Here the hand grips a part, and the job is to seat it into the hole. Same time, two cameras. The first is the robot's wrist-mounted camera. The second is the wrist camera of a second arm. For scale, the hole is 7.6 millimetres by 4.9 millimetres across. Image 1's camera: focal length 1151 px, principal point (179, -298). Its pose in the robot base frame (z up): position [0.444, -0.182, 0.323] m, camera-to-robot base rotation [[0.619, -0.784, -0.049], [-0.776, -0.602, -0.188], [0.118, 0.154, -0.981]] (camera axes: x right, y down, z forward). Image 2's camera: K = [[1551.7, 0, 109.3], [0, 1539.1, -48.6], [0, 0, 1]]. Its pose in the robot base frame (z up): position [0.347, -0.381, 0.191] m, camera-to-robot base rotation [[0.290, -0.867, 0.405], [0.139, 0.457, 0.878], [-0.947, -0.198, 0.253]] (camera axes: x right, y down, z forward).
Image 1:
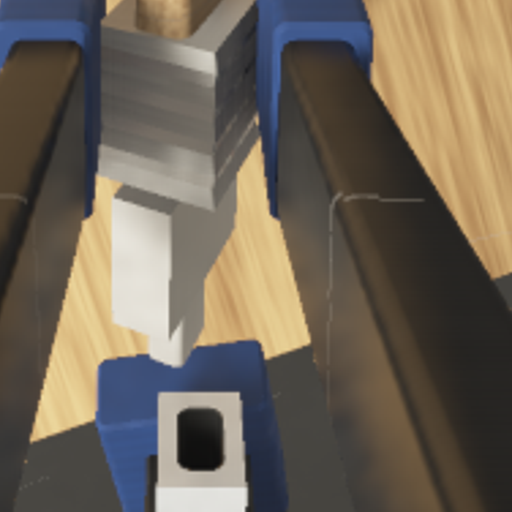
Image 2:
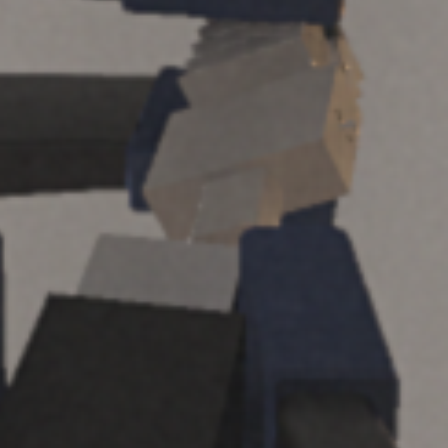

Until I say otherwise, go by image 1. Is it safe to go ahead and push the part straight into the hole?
Not yet. Roll the part 24° counterclockwise, as seen from its tail end. Move the part 2.7 mm right and 3.1 mm to the near side. Then slide it straight in.
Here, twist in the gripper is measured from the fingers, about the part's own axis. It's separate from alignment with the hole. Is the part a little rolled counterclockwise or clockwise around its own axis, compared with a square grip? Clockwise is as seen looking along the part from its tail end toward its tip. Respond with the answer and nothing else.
Clockwise
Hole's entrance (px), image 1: (200, 438)
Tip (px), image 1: (176, 341)
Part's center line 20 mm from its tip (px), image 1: (178, 183)
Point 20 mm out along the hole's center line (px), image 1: (202, 284)
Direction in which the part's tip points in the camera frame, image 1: [-0.01, 0.97, 0.25]
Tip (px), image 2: (229, 248)
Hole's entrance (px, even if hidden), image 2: (173, 286)
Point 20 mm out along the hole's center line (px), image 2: (212, 160)
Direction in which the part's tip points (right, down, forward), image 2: [-0.22, 0.41, -0.88]
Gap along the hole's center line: 9.8 mm
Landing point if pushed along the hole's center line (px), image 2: (211, 317)
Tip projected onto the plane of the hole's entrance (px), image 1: (176, 413)
